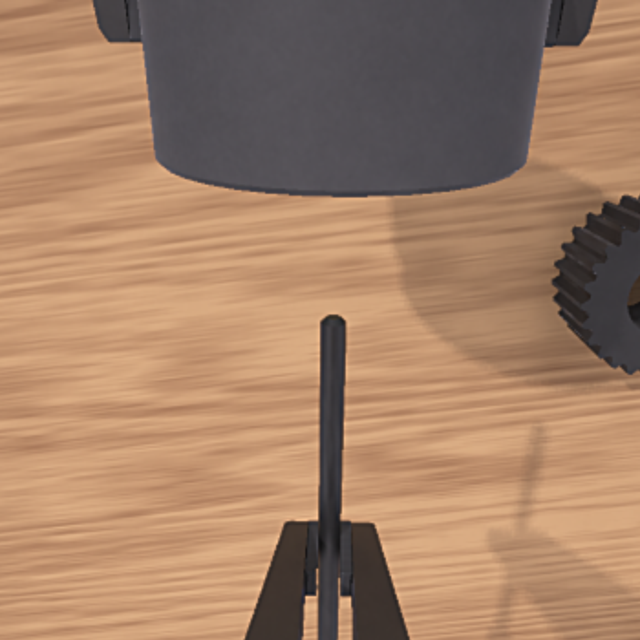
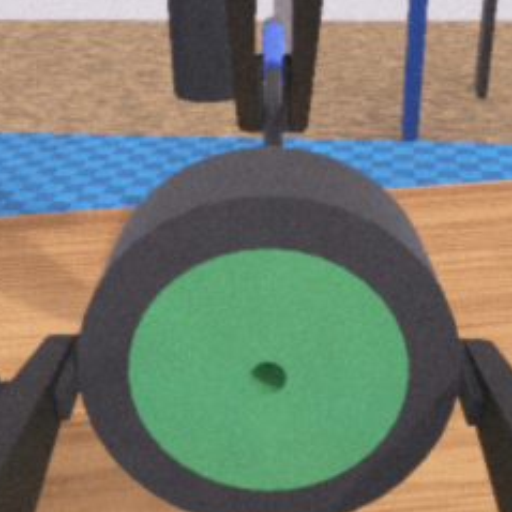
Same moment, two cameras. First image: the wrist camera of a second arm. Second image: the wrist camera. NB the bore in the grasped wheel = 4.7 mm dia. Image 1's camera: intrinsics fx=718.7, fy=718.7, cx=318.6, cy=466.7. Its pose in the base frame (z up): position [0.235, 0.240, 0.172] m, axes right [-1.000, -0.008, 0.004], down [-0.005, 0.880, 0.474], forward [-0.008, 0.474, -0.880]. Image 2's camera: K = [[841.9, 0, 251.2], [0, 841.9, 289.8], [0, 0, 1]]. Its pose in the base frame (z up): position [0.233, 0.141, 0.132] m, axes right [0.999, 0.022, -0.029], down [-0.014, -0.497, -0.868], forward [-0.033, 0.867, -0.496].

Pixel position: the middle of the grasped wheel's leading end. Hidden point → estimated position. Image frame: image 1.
[340, 157]
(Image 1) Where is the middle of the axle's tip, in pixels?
[333, 317]
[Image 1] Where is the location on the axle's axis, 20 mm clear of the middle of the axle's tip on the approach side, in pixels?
[336, 148]
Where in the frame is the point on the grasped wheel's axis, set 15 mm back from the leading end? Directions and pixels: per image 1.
[342, 25]
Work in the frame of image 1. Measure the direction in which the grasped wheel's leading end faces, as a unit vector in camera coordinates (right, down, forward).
[-0.01, 0.84, 0.54]
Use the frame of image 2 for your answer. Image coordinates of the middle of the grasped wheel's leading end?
[268, 302]
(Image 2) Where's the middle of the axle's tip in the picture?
[272, 174]
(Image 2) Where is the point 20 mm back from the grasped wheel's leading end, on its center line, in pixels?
[268, 371]
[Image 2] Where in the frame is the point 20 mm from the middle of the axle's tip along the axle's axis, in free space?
[272, 224]
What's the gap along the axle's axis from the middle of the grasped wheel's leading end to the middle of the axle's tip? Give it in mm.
17.5 mm
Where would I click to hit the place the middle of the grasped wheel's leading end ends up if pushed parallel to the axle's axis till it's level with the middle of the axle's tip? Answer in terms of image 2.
[269, 252]
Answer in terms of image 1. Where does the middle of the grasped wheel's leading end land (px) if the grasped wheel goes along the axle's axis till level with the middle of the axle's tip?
[337, 286]
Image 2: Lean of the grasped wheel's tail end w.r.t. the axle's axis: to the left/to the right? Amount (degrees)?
0°
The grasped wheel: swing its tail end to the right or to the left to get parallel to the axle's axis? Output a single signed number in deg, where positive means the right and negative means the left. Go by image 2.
0
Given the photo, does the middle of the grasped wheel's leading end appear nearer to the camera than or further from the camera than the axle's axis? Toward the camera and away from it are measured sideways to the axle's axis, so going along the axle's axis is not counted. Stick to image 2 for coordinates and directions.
Further
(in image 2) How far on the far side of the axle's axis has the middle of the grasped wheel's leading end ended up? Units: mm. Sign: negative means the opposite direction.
13.8
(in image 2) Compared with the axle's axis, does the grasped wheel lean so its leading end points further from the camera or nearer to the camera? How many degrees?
Further, 3°
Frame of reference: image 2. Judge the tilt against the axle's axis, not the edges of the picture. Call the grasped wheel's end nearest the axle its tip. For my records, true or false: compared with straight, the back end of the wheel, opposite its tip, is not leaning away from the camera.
True
